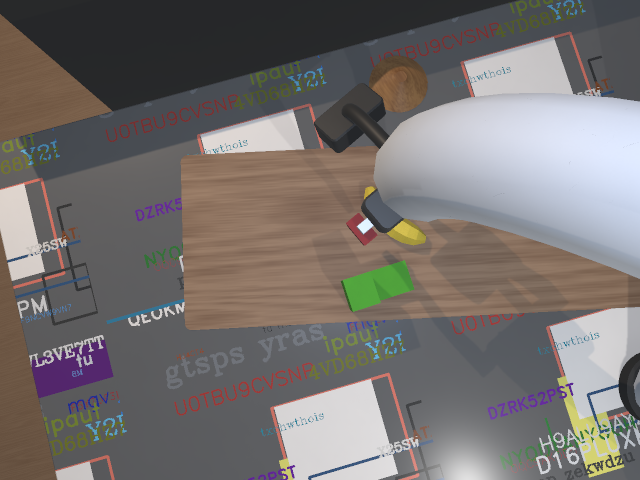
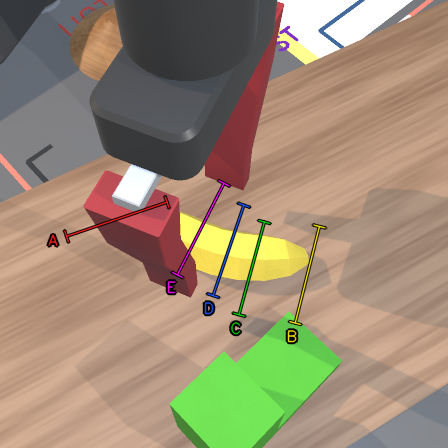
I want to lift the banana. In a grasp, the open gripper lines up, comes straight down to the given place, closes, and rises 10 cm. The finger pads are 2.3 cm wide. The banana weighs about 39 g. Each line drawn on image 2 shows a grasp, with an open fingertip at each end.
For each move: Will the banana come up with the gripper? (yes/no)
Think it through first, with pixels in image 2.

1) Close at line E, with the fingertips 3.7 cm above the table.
Open fingertips: (177, 274) and (223, 183)
Way in: clear.
Between the pads: nothing. They close 1.1 cm short of it.
Answer: no
